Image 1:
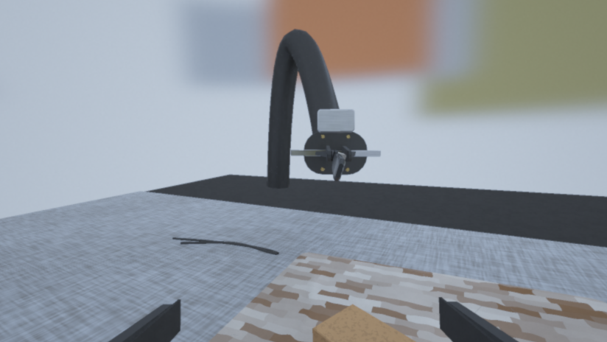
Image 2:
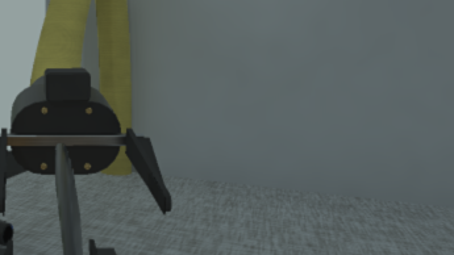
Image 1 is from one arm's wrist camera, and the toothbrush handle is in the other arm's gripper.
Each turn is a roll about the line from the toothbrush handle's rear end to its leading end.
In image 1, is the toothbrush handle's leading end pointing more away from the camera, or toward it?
toward
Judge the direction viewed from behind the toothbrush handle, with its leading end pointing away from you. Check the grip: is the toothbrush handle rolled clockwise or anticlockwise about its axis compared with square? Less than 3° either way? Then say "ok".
anticlockwise
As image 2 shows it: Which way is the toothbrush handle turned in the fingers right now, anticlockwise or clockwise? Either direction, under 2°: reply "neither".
anticlockwise
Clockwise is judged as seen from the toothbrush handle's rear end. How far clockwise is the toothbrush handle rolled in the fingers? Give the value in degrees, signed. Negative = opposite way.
-16.1
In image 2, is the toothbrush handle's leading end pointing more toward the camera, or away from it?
away
